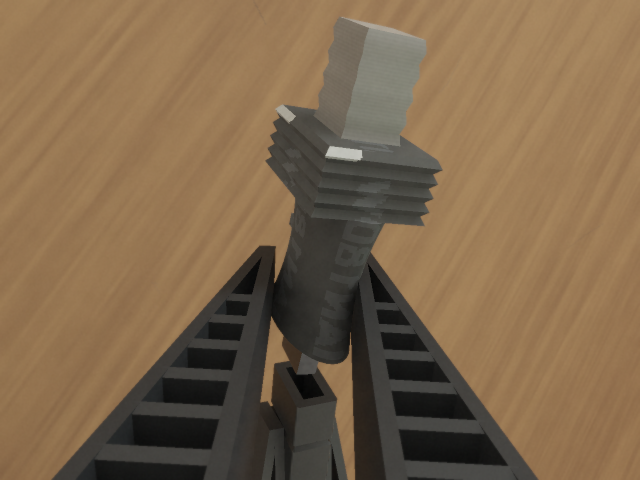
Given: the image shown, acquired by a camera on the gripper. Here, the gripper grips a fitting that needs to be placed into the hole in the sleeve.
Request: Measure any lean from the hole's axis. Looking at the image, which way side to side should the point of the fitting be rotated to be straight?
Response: Right

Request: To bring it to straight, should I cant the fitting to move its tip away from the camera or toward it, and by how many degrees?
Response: Tip away from the camera, 3°

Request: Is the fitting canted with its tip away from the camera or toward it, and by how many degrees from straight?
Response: Tip toward the camera, 3°

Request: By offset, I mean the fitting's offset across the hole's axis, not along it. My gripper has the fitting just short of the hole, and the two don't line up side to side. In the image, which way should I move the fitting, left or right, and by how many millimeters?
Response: Right, 1.7 mm

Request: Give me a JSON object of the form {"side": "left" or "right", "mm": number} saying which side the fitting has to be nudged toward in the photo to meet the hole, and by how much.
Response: {"side": "right", "mm": 1.7}

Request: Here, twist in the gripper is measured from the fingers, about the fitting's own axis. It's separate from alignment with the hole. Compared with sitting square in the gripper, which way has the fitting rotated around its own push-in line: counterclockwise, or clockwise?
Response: It has rotated counterclockwise, by 21 degrees.

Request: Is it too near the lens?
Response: Yes
